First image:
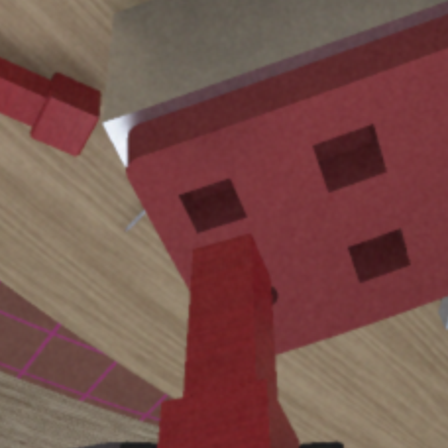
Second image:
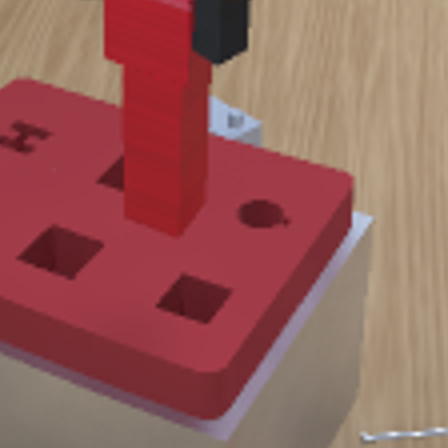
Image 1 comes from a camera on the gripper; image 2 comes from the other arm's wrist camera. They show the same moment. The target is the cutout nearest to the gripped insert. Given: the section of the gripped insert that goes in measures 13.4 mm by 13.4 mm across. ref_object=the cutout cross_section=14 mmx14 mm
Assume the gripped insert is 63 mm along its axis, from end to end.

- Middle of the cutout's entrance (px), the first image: (213, 206)
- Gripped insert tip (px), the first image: (232, 263)
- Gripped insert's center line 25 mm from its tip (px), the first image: (232, 344)
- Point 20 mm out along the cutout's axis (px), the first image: (220, 258)
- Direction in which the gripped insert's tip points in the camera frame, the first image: [0.00, -0.41, 0.91]
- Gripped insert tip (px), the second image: (165, 210)
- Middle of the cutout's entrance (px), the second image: (194, 298)
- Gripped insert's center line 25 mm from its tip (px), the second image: (166, 123)
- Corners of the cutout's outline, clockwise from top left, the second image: (182, 273), (234, 290), (207, 325), (154, 306)
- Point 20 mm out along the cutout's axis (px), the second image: (193, 232)
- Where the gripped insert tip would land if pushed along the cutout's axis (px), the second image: (168, 307)
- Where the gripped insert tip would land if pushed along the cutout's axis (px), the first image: (220, 185)
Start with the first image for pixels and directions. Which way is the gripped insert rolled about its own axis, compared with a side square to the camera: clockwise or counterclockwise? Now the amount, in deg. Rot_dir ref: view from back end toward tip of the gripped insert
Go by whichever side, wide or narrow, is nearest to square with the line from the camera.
20 deg counterclockwise
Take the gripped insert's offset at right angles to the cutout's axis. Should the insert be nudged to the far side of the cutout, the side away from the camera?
Yes
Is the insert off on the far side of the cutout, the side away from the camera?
No
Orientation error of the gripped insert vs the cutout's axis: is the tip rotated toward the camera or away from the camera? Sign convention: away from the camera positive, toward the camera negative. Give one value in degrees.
4
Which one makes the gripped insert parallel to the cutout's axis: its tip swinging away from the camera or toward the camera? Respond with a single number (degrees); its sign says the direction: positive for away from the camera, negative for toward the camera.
-4
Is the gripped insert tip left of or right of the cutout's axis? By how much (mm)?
2.5 mm right
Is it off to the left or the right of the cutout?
right
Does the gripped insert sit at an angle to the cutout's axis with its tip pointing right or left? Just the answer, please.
Right
